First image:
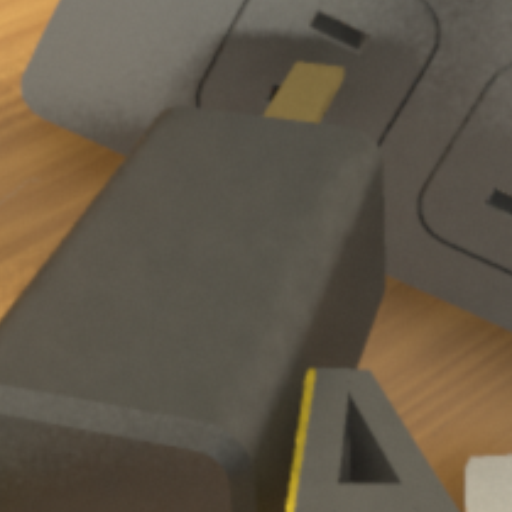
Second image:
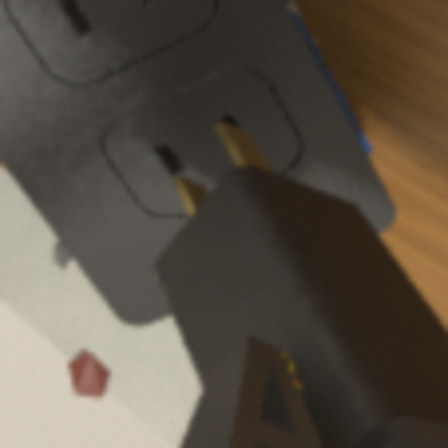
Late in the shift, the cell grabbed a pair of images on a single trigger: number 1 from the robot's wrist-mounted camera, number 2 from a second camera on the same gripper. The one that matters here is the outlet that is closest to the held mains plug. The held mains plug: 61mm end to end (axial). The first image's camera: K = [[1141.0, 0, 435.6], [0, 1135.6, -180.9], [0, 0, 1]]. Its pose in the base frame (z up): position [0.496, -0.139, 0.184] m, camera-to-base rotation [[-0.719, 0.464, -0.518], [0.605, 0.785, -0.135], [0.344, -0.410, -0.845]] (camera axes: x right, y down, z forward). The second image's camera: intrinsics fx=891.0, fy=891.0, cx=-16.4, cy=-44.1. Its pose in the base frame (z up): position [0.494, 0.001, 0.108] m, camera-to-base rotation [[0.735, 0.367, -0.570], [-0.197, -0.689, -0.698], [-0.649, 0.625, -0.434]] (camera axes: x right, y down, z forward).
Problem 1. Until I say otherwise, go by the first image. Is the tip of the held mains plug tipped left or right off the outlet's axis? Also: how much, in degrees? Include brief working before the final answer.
Tip at (322, 110)
50 mm back along its center line: (154, 421)
If it were straight, that would be at (269, 408)
The difference has a component of 111.1 px left
At about 11.26 px/mm, that's 111.1 / 11.26 = 9.9 mm
Its tail end leans asin(9.9 / 50) = 11° that way, so its tip points right
So: Right, 11°

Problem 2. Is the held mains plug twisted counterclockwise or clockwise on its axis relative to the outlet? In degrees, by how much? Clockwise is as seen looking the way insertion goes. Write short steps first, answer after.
Across its tip, its midline runs from (299, 107) to (346, 113)
Matched to the outlet, that would run from (302, 97) to (343, 122)
So it's rolled about 29° counterclockwise
So: Counterclockwise, 29°

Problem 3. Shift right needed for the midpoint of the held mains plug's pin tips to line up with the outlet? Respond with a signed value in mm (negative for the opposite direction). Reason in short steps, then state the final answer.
Tip at (322, 110), outlet at (316, 69)
Gap along the axis ≈ 6.3 mm
Pushed straight in, it lands at (327, 85)
Its miss has a component of 13.7 px right
Scale that way ≈ 7.4 px/mm
Offset = 13.7 / 7.4 = 1.9 mm
So: -1.9

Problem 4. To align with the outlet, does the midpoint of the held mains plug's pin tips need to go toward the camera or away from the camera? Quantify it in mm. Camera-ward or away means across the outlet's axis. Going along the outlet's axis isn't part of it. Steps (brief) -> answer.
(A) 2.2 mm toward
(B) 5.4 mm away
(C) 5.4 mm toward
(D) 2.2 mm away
The first image: tip at (322, 110), outlet at (316, 69)
The second image: tip at (209, 155), outlet at (201, 146)
Let g be the gap along the axis, d the offset away from the first image's camera, and s the offset to the right in the first image
s ≈ 1.8 mm
In the first image it looks 5.0 mm out along the axis: 0.49 g + 0.87 d - 0.01 s = 5.0
In the second image it looks 1.7 mm out along the axis: 0.61 g - 0.41 d - 0.67 s = 1.7
Solving: g = 6.3 mm, d = 2.2 mm
So: A

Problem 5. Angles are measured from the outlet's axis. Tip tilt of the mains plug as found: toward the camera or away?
As found, the tip is tilted 5° toward the camera.

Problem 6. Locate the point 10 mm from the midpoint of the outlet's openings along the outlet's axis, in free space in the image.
(308, 108)

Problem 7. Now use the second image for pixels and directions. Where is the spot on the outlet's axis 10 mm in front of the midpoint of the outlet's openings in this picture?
(211, 182)

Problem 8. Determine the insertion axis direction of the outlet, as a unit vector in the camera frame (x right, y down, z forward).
[0.06, -0.42, 0.90]

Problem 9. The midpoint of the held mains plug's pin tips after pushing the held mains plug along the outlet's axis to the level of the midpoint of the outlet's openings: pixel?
(203, 133)

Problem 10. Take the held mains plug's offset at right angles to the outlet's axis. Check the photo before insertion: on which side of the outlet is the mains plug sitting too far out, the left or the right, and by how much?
The right, 0.9 mm

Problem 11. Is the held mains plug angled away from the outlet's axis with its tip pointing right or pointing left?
Left

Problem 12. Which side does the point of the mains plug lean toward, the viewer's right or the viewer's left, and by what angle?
The viewer's left, 10°
